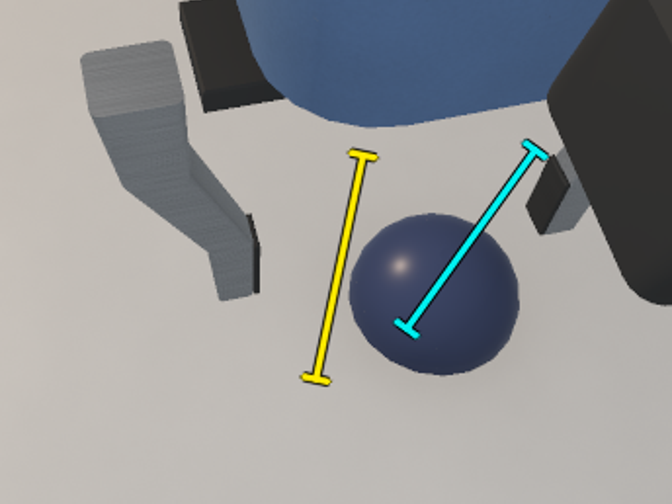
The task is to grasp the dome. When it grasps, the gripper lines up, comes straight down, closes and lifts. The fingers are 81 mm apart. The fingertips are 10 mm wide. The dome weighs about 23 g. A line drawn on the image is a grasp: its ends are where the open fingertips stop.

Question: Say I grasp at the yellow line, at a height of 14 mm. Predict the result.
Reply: The fingers miss it, and close on air.
